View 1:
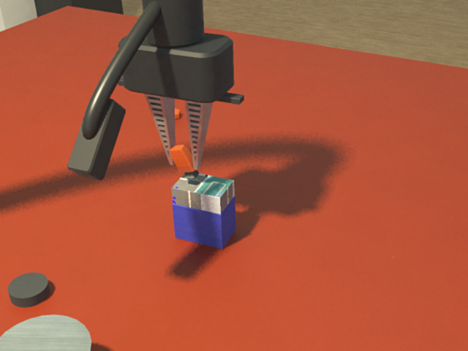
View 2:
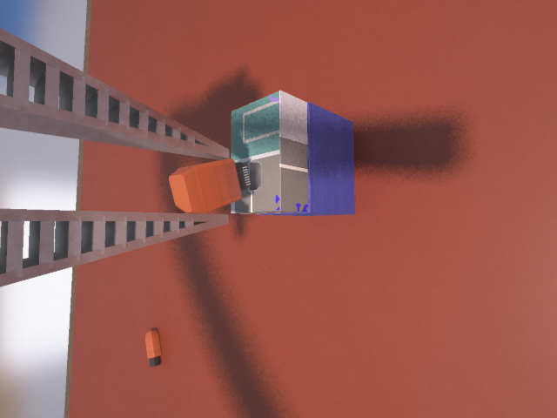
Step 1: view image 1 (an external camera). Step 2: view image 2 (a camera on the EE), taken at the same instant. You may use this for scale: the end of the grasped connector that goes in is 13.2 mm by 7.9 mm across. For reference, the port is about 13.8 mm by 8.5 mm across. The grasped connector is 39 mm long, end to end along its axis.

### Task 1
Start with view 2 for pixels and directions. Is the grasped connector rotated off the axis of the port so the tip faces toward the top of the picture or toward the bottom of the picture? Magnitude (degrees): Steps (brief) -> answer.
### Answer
Tip at [242, 176]
30 mm back along its center line: [197, 189]
If it were straight, that would be at [184, 167]
The difference has a component of 19.1 px toward the bottom of the picture
At about 2.52 px/mm, that's 19.1 / 2.52 = 7.6 mm
Its tail end leans asin(7.6 / 30) = 15° that way, so its tip points toward the top of the picture
Answer: up, 15°
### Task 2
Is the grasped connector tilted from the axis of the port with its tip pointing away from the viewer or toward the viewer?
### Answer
away
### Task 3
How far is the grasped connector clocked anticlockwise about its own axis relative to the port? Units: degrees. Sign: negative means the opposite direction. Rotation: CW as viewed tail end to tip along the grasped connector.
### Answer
-1
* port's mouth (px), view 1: [193, 182]
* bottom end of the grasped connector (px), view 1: [192, 176]
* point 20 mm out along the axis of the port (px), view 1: [192, 166]
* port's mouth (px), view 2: [255, 175]
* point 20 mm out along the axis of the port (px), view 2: [221, 170]
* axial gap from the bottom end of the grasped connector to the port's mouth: 7.7 mm
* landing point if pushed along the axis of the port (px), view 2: [254, 177]
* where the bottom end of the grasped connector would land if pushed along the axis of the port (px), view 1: [193, 182]
